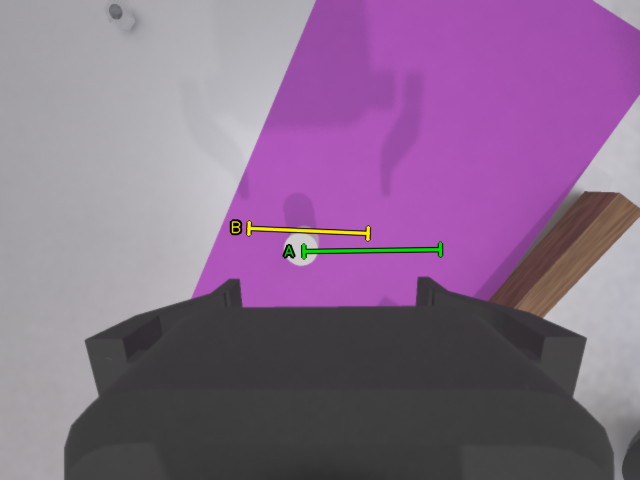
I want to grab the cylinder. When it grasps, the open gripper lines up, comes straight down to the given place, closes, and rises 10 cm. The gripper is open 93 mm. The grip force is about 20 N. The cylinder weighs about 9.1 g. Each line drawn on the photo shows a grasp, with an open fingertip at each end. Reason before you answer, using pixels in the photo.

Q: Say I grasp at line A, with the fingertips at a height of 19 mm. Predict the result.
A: Open fingertips: (303, 251) and (440, 249)
Way in: a finger hits the cylinder at (301, 241).
Answer: A finger hits the cylinder on the way in.
